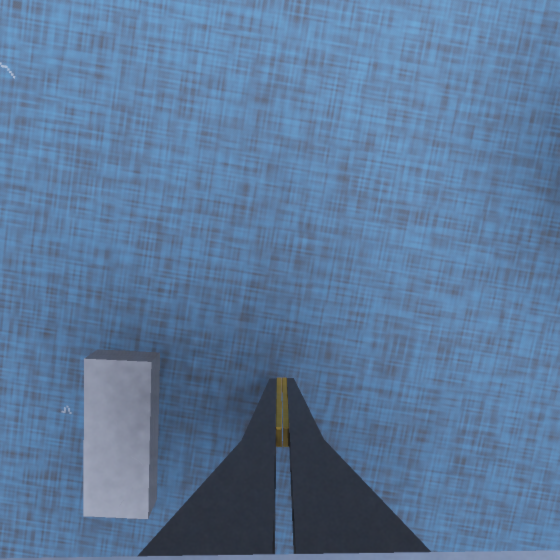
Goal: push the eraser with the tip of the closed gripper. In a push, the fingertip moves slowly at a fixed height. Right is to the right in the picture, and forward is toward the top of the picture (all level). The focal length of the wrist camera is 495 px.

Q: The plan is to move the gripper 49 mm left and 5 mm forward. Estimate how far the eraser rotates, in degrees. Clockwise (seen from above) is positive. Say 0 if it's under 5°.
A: -18

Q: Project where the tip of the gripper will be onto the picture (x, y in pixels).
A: (132, 370)
